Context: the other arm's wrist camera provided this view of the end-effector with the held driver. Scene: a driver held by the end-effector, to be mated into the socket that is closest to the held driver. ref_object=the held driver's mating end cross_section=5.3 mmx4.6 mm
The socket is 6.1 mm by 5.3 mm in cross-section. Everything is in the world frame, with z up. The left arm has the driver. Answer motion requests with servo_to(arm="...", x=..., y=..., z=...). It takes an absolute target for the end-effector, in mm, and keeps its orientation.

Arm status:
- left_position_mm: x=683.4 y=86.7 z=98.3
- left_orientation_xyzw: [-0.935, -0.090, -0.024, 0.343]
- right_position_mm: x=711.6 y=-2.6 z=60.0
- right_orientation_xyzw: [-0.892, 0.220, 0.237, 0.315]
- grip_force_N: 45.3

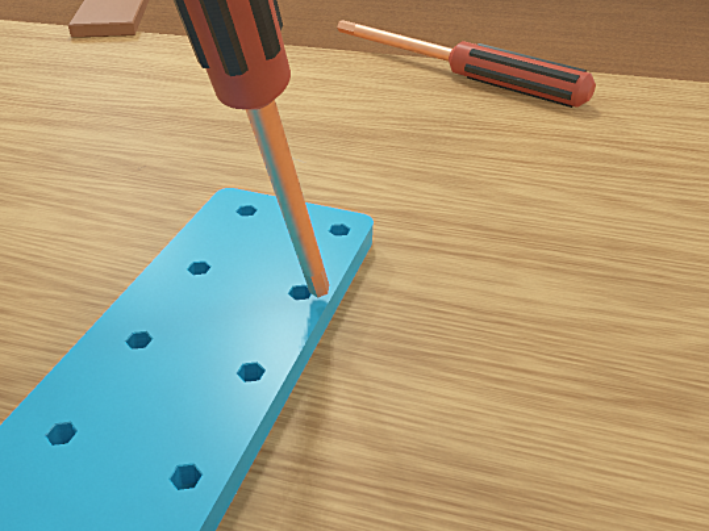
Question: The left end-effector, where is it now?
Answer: x=683.4 y=86.7 z=98.3
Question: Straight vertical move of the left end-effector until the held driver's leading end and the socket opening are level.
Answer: servo_to(arm="left", x=683.4, y=86.7, z=95.8)
